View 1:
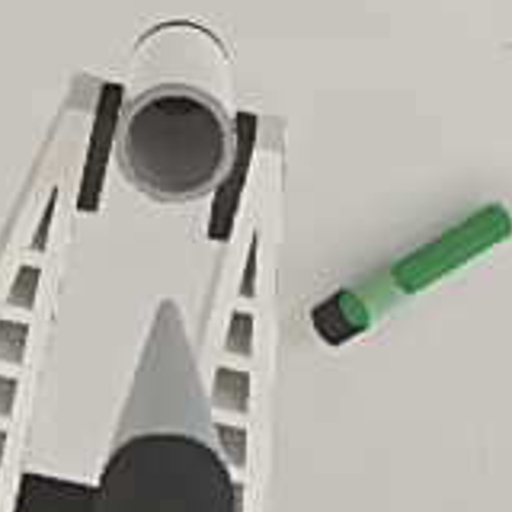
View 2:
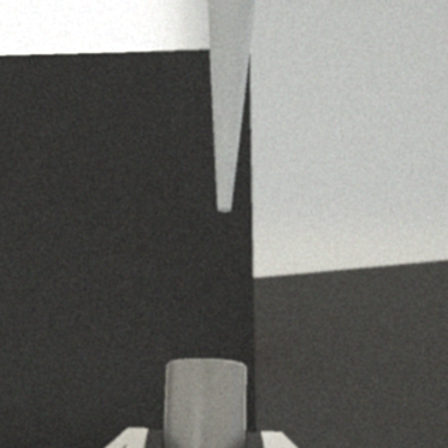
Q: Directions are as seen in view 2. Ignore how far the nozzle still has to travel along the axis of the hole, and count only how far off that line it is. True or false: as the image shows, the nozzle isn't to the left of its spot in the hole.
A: True

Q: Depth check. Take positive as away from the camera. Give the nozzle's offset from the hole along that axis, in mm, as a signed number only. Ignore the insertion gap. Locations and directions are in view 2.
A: -11.2

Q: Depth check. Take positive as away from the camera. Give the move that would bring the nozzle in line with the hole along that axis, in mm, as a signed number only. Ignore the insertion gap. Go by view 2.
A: +11.2

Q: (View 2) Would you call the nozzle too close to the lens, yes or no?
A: Yes
